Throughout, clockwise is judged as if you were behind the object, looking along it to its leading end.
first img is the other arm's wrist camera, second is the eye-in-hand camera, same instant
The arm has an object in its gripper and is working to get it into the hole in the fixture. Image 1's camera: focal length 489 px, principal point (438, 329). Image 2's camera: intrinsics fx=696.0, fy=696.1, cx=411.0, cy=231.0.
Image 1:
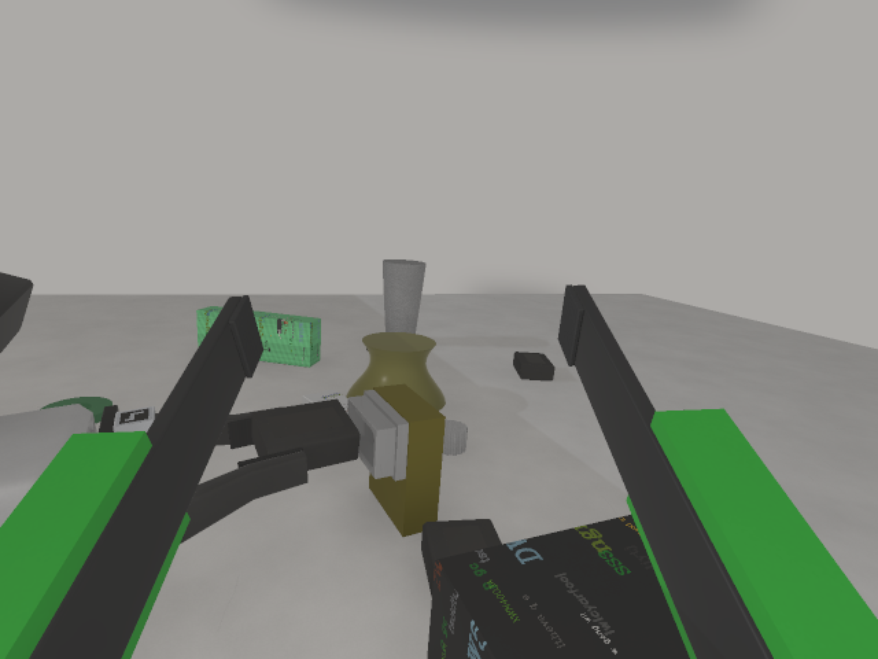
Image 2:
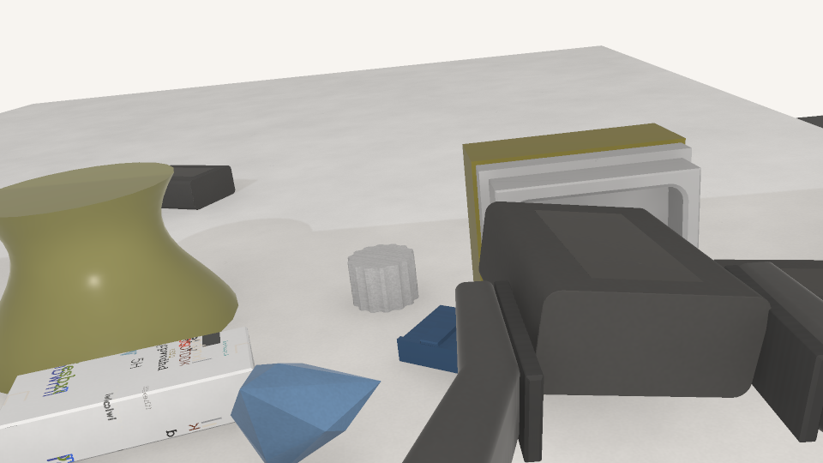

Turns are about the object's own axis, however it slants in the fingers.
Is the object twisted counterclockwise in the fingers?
No

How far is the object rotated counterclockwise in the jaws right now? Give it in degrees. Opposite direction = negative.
-8
